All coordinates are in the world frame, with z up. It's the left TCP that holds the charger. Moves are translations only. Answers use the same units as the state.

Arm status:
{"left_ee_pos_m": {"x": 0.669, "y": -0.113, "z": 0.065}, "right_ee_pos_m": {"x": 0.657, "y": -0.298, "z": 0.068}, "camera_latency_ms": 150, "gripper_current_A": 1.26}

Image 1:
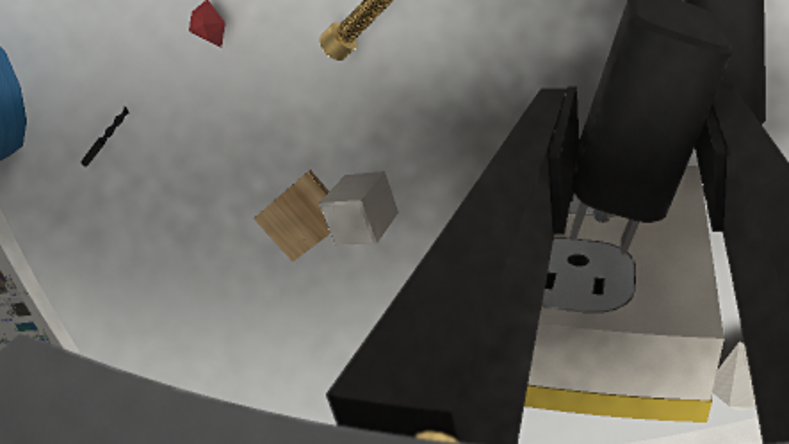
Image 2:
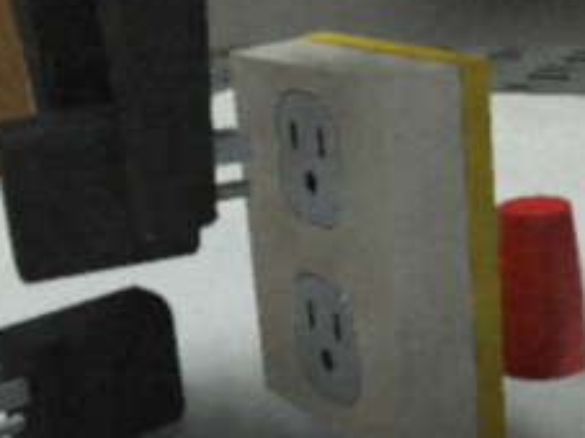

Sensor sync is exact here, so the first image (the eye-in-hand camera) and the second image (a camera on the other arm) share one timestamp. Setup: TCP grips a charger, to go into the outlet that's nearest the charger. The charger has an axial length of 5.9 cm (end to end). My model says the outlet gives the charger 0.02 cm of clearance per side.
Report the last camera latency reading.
150 ms

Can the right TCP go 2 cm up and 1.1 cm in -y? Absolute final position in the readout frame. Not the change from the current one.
{"x": 0.657, "y": -0.309, "z": 0.088}
